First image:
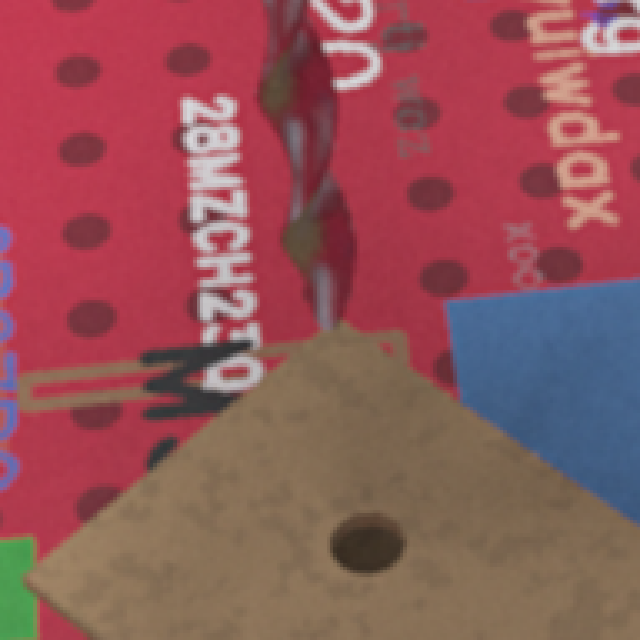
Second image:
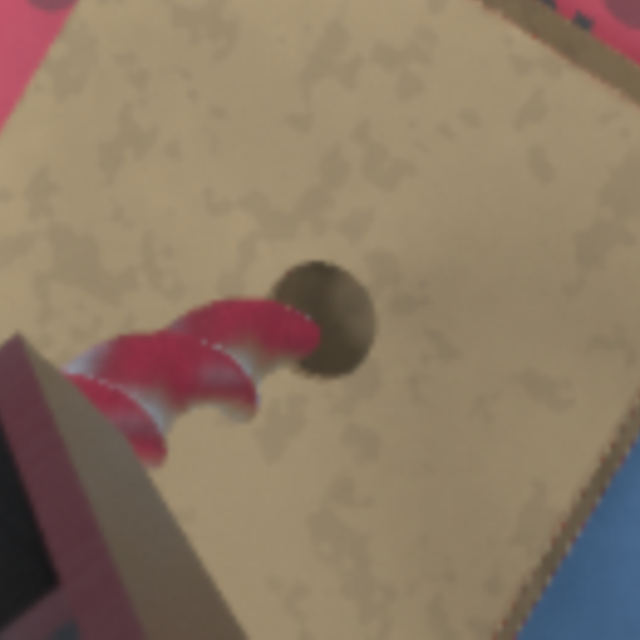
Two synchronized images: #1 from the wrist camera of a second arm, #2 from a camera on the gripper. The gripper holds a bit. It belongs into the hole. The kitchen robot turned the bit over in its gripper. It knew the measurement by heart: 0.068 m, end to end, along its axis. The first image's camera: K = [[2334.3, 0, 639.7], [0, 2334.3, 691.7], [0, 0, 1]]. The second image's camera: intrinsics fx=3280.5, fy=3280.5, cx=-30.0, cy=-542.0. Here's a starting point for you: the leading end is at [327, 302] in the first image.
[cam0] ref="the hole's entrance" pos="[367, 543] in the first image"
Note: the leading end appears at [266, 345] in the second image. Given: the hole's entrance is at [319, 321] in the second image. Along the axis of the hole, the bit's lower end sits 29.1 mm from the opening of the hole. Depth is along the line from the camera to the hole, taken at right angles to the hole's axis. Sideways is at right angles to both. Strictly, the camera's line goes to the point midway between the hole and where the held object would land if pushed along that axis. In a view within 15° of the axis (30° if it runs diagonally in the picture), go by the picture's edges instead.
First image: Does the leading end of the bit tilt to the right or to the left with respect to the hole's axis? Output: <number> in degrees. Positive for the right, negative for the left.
0

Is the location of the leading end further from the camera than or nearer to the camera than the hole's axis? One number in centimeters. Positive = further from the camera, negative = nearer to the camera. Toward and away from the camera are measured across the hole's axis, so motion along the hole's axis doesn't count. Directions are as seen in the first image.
0.49

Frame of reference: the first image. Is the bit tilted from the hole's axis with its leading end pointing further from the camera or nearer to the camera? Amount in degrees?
0°
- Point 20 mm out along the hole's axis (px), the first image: [348, 412]
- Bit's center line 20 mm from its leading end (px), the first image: [301, 134]
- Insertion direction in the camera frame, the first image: [-0.01, 0.53, 0.85]
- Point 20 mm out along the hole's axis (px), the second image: [232, 359]
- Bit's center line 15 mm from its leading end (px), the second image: [188, 379]
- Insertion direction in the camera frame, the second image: [0.35, 0.13, 0.93]
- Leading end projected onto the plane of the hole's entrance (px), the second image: [389, 291]
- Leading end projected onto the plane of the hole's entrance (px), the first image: [356, 503]
